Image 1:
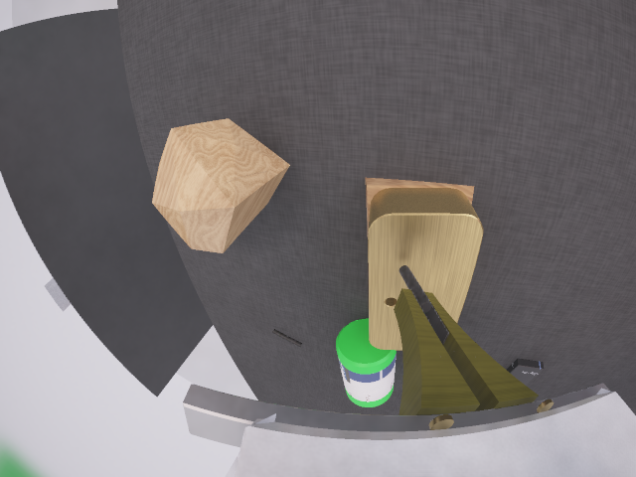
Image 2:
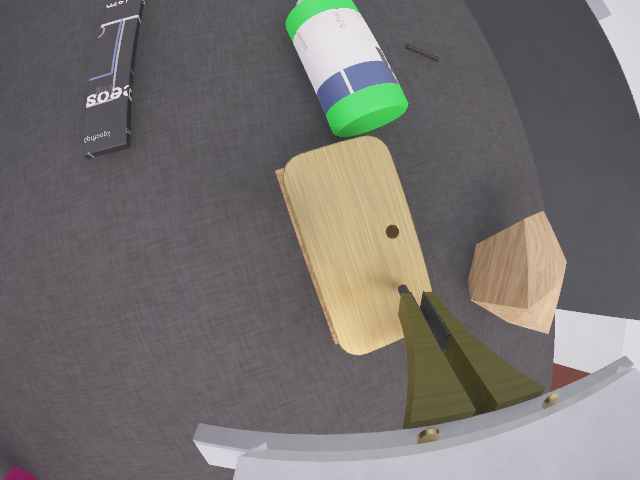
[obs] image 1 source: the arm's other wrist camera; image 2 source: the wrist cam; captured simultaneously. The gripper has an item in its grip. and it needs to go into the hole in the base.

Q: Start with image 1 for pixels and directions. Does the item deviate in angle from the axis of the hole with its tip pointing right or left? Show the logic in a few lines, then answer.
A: Tip at [403, 269]
30 mm back along its center line: [424, 303]
If it were straight, that would be at [406, 318]
The difference has a component of 17.1 px right
At about 2.53 px/mm, that's 17.1 / 2.53 = 6.8 mm
Its tail end leans asin(6.8 / 30) = 13° that way, so its tip points left
=> left

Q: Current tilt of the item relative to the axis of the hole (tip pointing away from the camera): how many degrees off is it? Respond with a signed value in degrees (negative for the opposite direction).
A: 13

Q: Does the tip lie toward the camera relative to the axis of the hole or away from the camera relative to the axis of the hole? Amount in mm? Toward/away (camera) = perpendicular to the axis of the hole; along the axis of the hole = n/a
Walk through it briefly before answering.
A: Image 1: tip at [403, 269], hole at [390, 302]
Image 2: tip at [402, 288], hole at [392, 231]
Let g be the gap along the axis, d the offset away from image 1's camera, and s the offset to the right in image 1
s ≈ 7.2 mm
In image 1 it looks -15.4 mm out along the axis: 0.74 g + 0.67 d - 0.02 s = -15.4
In image 2 it looks 27.3 mm across the axis (down is positive): -0.9 d + 0.44 s = 27.3
Solving: g = 3.7 mm, d = -26.8 mm
=> toward, 26.8 mm

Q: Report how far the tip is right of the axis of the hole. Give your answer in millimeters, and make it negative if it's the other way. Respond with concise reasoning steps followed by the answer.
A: Tip at [403, 269], hole at [390, 302]
Gap along the axis ≈ 3.8 mm
Pushed straight in, it lands at [403, 264]
Its miss has a component of 13.8 px right
Scale that way ≈ 1.92 px/mm
Offset = 13.8 / 1.92 = 7.2 mm
=> 7.2
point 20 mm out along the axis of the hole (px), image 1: [390, 331]
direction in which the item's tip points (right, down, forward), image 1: [0.00, -0.31, 0.95]
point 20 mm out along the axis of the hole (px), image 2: [410, 232]
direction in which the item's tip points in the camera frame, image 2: [0.00, -0.31, 0.95]
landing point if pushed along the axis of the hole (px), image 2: [399, 286]
